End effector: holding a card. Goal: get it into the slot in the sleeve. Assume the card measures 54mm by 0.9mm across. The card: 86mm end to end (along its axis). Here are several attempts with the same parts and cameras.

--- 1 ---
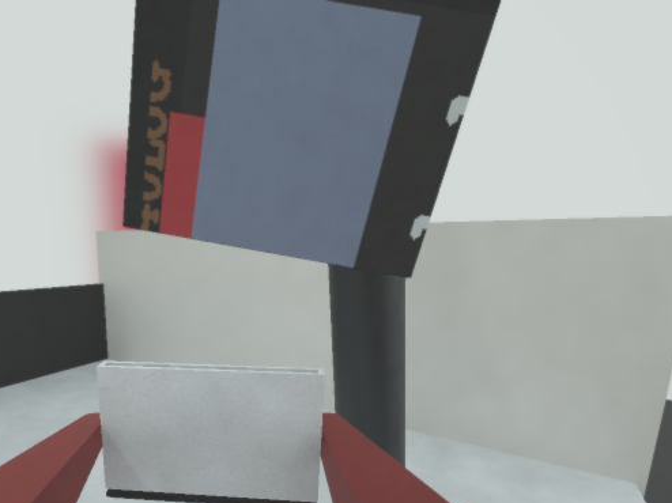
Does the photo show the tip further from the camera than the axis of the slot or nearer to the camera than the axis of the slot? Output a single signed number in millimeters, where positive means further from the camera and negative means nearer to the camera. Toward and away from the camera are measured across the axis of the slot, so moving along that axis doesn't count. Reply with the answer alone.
-22.8
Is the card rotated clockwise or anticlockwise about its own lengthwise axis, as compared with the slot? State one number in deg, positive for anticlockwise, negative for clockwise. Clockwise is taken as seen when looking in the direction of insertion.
1
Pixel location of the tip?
[265, 252]

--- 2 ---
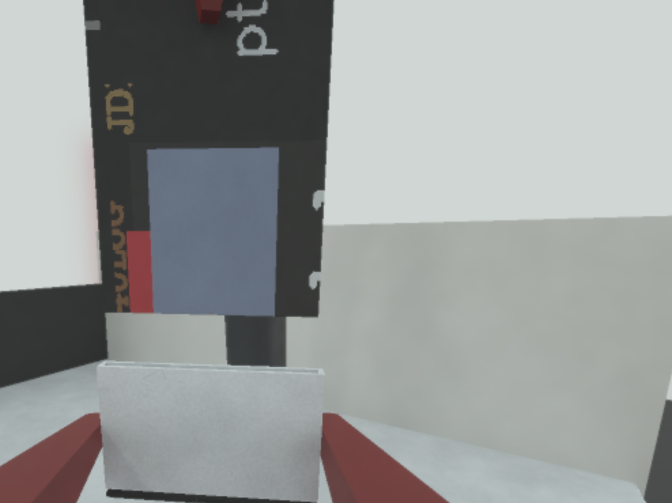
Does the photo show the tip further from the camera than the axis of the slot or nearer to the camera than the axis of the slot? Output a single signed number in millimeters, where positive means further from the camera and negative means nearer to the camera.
-0.1
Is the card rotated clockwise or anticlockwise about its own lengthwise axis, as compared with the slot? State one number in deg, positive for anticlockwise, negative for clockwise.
0
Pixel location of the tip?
[208, 314]

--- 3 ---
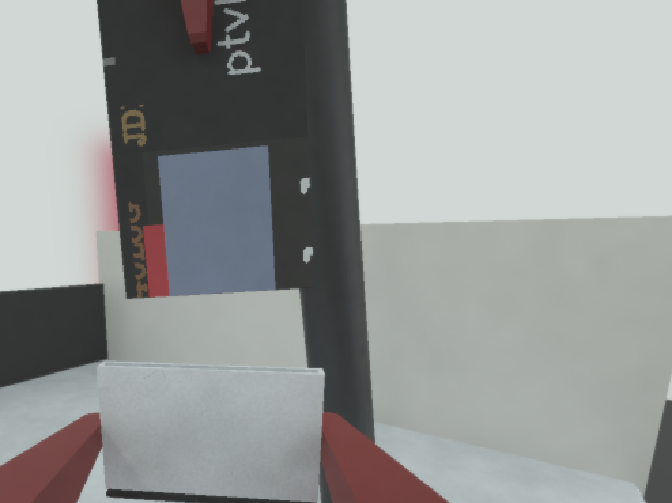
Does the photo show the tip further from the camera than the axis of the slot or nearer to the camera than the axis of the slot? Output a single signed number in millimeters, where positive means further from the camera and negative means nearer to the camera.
14.7
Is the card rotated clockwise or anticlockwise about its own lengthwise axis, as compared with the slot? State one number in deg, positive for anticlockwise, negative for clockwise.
0
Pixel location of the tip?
[218, 293]

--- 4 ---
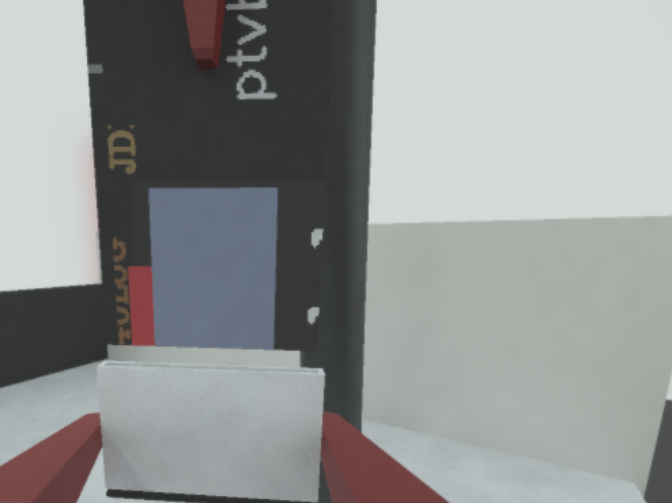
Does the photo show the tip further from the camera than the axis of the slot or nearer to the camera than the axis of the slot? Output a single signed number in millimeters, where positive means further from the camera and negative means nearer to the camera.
0.0
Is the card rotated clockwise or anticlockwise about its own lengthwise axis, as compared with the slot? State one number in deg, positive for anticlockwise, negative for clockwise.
0
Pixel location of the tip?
[209, 347]

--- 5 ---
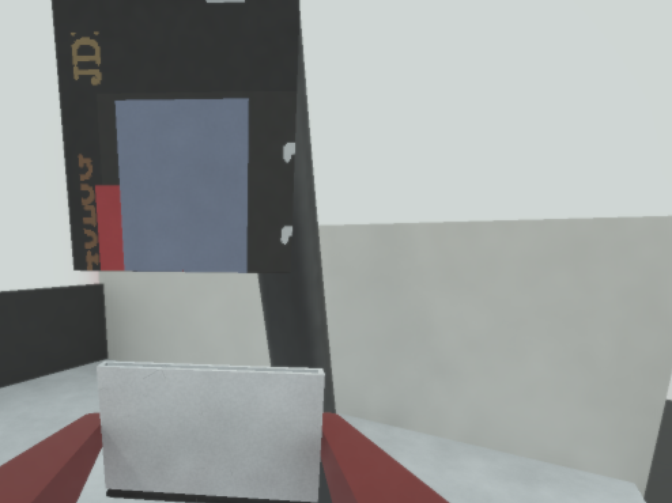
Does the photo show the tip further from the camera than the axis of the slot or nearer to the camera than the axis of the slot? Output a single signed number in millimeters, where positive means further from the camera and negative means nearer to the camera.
1.9
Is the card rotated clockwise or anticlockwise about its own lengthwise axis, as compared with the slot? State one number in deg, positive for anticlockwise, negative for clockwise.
2
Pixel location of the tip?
[180, 272]

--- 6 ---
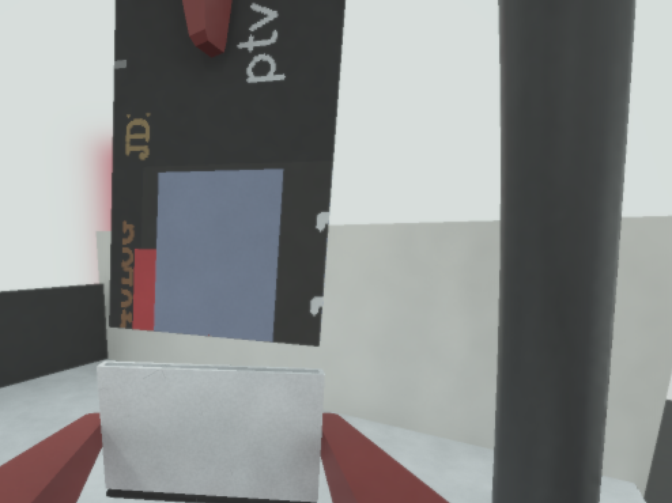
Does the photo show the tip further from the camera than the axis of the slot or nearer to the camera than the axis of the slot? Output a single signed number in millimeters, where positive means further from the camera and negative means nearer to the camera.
-4.0
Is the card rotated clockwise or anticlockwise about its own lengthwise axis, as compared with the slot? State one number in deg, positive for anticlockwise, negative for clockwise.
-11
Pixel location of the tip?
[206, 336]

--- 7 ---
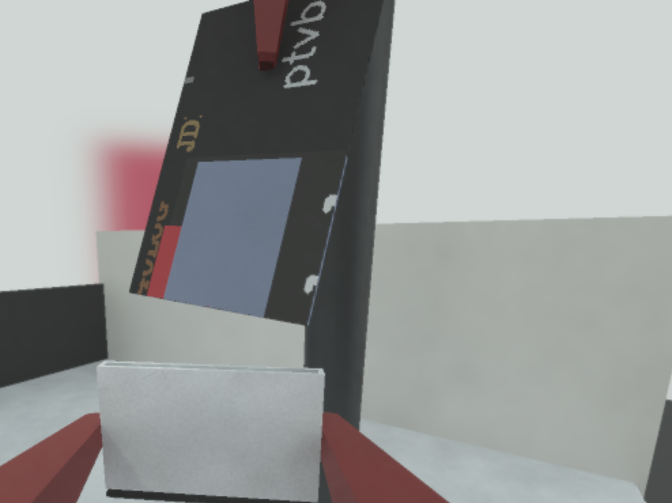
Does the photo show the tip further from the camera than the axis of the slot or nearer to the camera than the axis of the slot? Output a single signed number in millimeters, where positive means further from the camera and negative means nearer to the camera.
0.1
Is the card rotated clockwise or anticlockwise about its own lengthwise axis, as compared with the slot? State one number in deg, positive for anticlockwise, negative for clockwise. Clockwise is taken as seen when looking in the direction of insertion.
-26
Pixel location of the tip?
[206, 307]

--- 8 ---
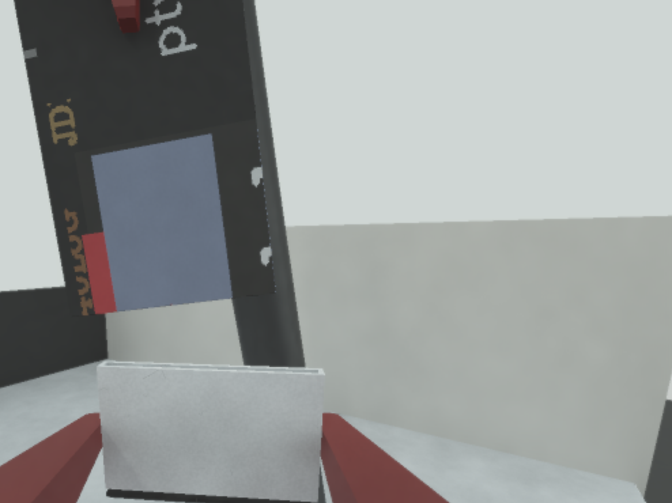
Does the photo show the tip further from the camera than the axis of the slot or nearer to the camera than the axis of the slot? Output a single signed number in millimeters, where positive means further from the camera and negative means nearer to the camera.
2.8
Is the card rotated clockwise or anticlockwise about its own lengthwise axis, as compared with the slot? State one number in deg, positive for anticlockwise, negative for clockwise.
-3
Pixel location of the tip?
[169, 305]
